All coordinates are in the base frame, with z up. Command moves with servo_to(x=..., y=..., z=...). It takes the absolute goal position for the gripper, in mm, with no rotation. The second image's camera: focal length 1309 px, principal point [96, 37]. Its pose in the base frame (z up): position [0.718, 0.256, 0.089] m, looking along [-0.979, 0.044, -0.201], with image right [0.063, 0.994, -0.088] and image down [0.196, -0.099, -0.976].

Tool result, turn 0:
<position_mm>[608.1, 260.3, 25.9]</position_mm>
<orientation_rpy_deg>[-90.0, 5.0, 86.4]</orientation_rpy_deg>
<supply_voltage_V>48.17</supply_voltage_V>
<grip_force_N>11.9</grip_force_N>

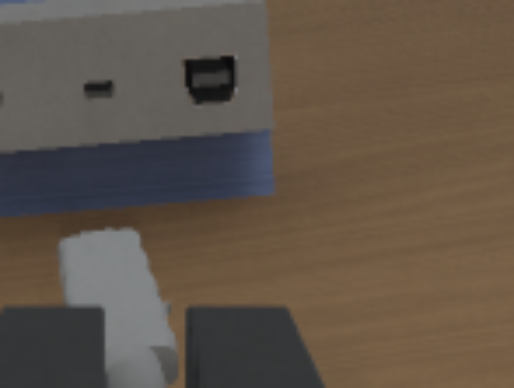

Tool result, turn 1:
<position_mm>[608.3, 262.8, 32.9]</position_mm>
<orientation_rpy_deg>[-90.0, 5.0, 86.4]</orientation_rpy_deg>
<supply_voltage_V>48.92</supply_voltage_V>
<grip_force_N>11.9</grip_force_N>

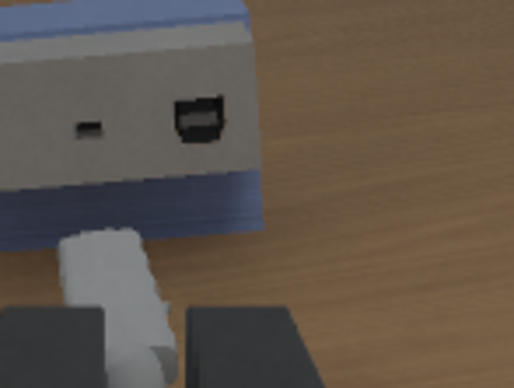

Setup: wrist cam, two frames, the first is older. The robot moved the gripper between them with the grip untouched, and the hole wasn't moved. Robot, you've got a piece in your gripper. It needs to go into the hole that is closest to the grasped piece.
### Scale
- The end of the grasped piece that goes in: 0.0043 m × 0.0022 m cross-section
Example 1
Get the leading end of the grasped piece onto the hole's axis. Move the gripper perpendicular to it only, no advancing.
servo_to(x=608.2, y=261.2, z=32.1)
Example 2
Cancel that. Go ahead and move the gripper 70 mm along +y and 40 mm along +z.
servo_to(x=608.3, y=332.8, z=72.9)
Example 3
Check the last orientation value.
[-90.0, 5.0, 86.4]
